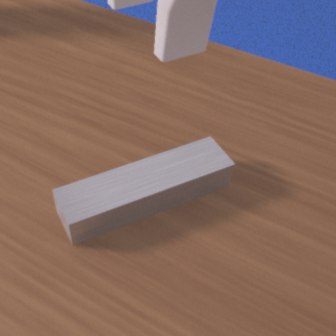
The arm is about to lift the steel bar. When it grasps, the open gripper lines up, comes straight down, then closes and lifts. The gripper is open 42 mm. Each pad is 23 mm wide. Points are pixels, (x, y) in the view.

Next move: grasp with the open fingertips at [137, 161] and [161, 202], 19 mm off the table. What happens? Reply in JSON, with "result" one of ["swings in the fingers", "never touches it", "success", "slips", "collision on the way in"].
{"result": "success"}
